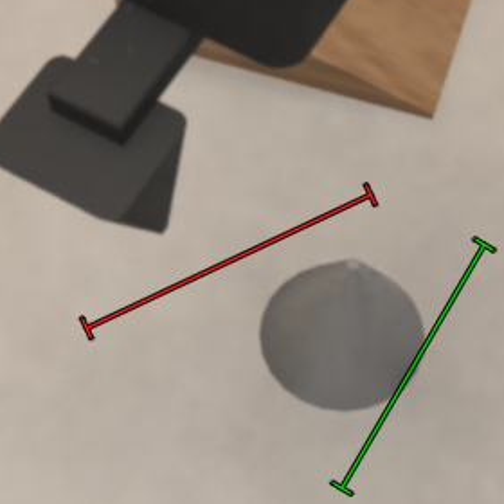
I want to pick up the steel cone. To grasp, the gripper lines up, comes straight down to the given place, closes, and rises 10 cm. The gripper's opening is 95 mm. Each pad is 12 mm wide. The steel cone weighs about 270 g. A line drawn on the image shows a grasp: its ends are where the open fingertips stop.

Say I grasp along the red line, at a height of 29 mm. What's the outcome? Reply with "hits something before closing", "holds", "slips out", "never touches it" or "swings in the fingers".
never touches it
